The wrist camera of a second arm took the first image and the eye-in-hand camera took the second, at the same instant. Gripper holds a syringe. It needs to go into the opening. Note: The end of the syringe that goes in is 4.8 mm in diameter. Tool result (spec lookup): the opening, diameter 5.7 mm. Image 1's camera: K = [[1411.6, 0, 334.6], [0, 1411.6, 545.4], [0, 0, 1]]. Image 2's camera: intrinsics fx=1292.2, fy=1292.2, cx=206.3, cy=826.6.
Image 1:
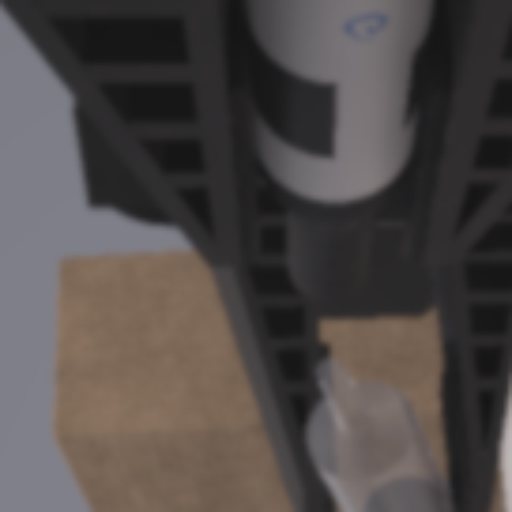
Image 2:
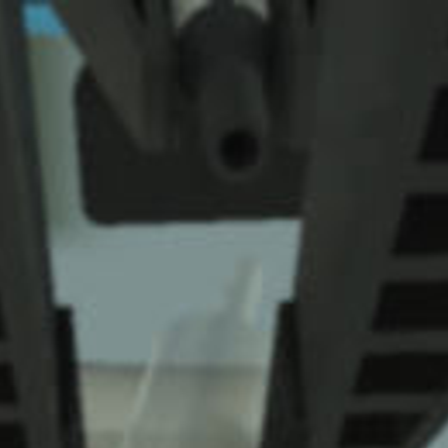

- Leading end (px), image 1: (330, 369)
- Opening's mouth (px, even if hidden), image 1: (328, 266)
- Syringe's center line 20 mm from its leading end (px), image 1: (364, 437)
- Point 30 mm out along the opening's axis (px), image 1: (323, 365)
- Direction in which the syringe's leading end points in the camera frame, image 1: [-0.25, -0.39, -0.89]
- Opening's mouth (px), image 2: (238, 150)
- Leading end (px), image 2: (247, 269)
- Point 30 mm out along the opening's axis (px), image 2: (257, 270)
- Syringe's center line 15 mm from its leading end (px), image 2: (224, 351)
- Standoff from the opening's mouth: 26.1 mm
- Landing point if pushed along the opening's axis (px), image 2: (232, 166)
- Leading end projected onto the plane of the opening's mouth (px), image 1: (335, 283)

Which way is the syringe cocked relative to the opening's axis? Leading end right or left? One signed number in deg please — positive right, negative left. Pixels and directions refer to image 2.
17

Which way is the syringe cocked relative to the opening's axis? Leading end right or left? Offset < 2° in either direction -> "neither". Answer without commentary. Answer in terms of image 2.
Right

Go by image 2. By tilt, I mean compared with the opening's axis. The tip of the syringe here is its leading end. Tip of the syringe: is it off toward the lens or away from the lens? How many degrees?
Toward the lens, 6°

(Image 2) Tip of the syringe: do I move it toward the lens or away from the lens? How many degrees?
Away from the lens, 6°

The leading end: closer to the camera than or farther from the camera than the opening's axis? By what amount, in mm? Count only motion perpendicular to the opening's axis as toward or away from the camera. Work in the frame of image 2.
2.1 mm farther
